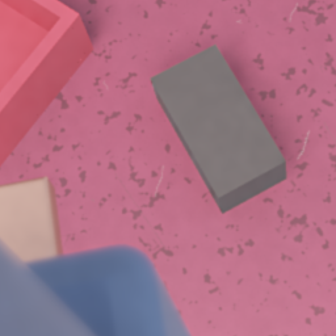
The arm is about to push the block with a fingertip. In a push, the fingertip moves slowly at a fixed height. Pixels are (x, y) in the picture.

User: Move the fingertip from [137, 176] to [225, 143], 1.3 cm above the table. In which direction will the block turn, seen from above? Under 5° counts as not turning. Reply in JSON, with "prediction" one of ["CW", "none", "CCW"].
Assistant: {"prediction": "CCW"}

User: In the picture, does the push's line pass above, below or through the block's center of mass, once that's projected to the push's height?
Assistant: Below it
